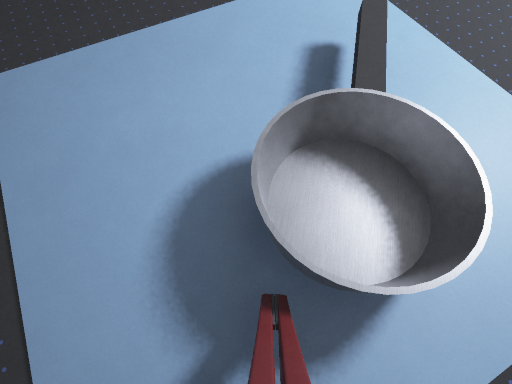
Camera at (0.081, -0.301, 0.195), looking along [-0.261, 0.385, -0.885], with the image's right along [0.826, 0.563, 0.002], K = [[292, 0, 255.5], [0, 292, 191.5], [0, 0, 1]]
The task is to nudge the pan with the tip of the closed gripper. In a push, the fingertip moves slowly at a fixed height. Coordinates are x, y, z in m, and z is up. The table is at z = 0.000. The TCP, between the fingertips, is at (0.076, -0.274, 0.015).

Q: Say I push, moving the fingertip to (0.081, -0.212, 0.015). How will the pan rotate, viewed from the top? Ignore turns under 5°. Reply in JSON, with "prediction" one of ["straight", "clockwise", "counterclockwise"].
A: {"prediction": "straight"}
